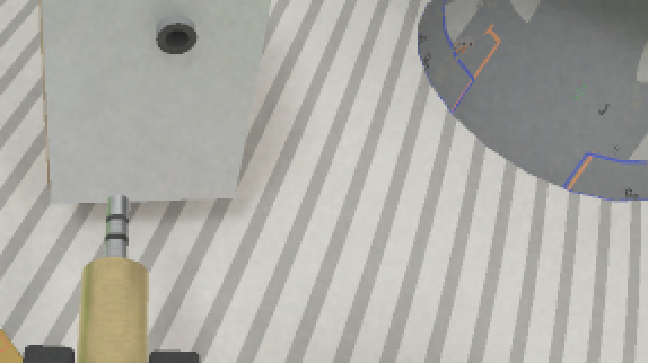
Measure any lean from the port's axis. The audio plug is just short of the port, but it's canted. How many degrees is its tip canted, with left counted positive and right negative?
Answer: -6°
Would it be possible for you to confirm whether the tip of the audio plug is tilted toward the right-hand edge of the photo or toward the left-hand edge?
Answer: It is tilted toward the right-hand edge.
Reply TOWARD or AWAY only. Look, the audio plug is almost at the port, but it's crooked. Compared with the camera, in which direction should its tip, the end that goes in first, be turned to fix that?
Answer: AWAY
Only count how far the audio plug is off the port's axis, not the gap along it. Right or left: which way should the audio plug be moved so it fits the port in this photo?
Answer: right
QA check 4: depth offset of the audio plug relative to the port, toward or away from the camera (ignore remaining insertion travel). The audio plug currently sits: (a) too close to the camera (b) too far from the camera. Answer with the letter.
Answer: b
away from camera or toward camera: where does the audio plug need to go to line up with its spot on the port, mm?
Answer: toward camera, 12 mm
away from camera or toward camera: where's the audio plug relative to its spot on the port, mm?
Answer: away from camera, 12 mm
